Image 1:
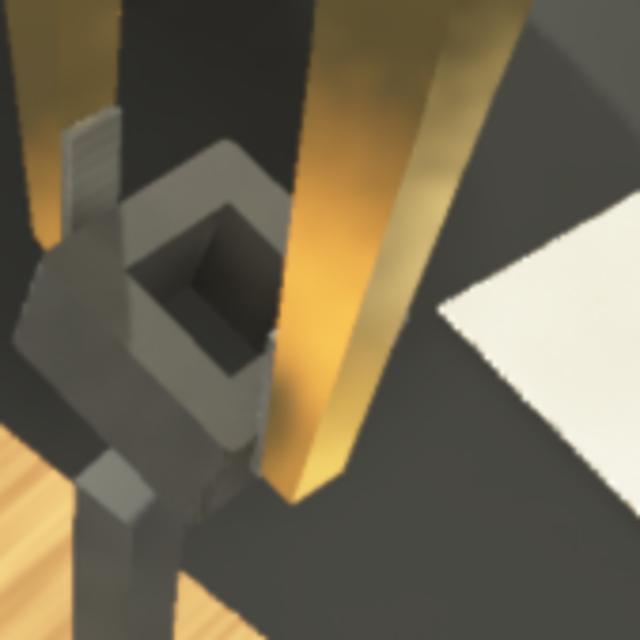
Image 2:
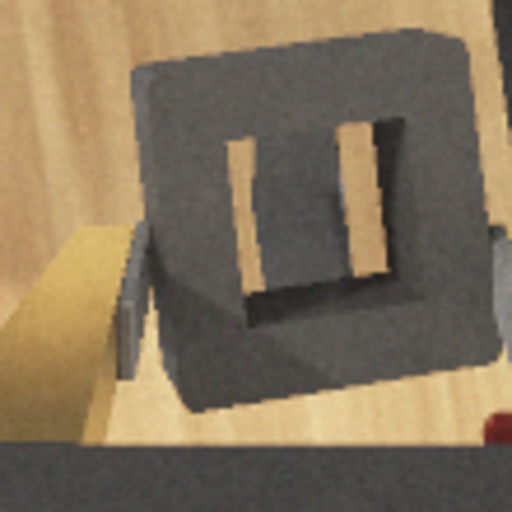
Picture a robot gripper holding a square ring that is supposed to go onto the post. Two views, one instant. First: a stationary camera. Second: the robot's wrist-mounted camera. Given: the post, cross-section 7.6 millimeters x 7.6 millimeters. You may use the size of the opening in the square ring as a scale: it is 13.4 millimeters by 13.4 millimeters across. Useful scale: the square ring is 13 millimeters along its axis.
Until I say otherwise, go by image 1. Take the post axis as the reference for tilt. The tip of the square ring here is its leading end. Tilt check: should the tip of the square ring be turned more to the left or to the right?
right
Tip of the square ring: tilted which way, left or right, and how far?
12.5° to the left
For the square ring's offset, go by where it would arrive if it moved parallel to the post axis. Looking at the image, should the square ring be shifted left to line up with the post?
Yes
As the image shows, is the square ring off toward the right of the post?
Yes
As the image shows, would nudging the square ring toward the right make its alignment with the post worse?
Yes
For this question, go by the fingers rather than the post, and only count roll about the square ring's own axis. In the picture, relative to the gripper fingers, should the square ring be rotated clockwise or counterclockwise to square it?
It should be rotated clockwise.
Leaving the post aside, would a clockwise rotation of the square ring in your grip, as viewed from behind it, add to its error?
No
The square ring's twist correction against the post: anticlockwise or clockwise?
The twist correction is anticlockwise.
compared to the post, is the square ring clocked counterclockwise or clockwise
clockwise
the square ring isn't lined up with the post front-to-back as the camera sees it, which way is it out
back, away from the camera
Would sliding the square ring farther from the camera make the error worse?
Yes
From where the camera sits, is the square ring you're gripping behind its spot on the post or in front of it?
Behind
